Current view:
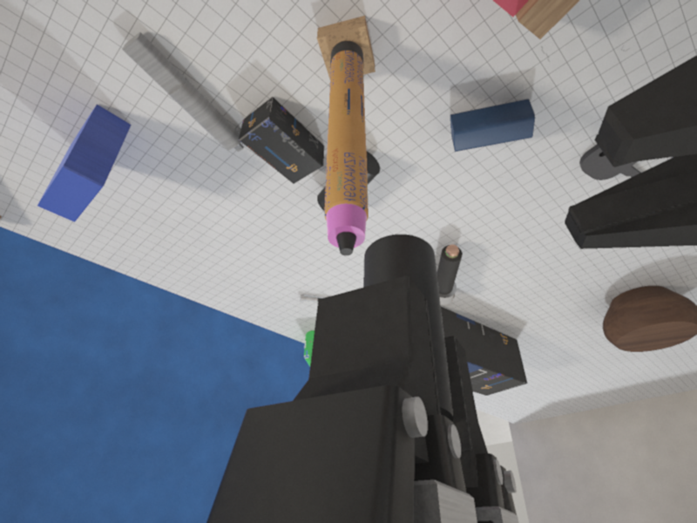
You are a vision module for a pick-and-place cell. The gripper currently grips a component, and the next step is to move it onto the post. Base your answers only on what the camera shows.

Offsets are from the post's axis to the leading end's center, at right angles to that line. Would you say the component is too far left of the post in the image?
No
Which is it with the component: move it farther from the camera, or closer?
Move it farther from the camera, 13.8 mm.
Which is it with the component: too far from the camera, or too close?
Too close to the camera, 13.8 mm.
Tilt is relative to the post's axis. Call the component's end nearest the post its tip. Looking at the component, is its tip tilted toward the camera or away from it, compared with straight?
away
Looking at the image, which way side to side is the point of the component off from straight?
Right
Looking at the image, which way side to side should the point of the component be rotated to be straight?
Left
